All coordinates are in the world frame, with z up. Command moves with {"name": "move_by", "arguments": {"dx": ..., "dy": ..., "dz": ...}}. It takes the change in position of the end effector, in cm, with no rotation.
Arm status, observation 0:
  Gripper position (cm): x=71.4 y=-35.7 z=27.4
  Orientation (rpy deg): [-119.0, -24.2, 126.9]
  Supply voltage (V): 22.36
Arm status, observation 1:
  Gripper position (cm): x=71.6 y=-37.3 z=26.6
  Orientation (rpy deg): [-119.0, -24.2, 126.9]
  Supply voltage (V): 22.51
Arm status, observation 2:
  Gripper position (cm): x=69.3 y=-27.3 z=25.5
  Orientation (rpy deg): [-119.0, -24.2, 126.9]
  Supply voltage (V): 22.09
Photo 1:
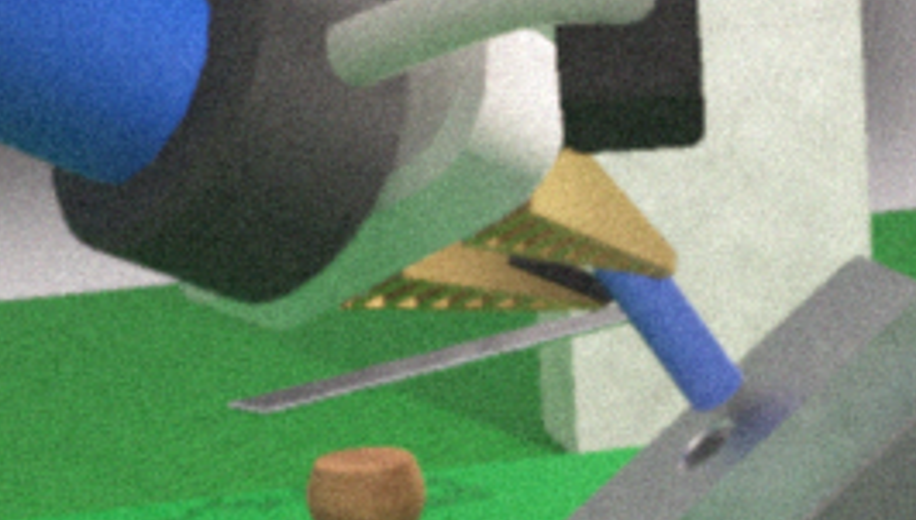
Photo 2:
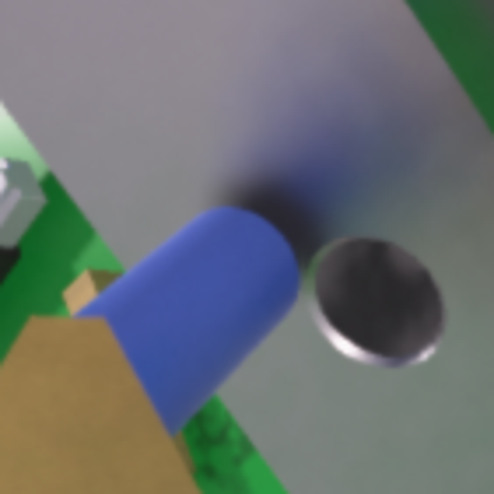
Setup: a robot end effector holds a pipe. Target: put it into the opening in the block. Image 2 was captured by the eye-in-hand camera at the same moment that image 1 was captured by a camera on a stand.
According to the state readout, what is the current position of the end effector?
x=69.3 y=-27.3 z=25.5

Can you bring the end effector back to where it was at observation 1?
{"name": "move_by", "arguments": {"dx": 2.3, "dy": -10.0, "dz": 1.1}}

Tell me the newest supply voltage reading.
22.09 V

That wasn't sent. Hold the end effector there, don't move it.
{"name": "move_by", "arguments": {"dx": 0.0, "dy": 0.0, "dz": 0.0}}
